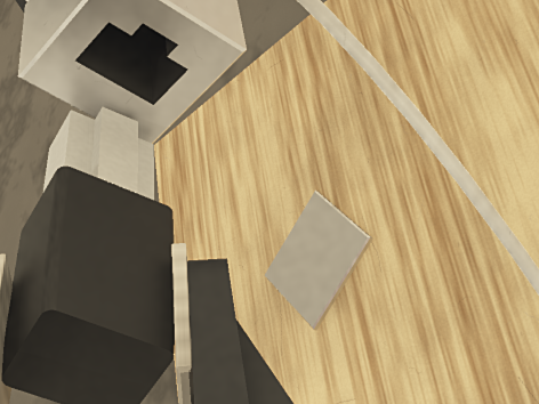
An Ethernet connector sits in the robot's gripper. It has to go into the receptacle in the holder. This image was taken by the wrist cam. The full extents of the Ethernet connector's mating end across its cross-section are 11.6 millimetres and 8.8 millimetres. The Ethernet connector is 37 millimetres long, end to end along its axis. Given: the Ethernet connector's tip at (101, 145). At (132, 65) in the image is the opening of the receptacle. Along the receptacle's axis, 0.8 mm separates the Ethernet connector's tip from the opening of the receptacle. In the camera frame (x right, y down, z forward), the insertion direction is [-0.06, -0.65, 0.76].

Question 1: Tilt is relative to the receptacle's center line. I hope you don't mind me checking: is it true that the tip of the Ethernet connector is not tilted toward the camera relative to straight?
Yes
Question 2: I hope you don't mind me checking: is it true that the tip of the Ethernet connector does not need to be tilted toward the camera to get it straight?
No
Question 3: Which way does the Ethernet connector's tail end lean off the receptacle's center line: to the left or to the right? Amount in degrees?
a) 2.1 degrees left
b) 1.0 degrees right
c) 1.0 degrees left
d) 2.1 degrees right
a
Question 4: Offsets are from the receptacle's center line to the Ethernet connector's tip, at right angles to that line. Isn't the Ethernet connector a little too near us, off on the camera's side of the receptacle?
No
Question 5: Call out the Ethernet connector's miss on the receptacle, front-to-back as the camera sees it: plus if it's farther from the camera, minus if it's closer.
+12 mm
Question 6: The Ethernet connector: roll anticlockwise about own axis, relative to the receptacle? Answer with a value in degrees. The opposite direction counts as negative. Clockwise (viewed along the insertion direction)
10.0
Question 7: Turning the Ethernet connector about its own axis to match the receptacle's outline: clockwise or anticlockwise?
Clockwise
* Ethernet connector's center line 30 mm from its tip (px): (90, 314)
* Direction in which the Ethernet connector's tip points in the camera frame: [-0.02, -0.55, 0.83]
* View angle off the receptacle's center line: 37.2 degrees
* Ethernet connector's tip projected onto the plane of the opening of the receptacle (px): (101, 140)
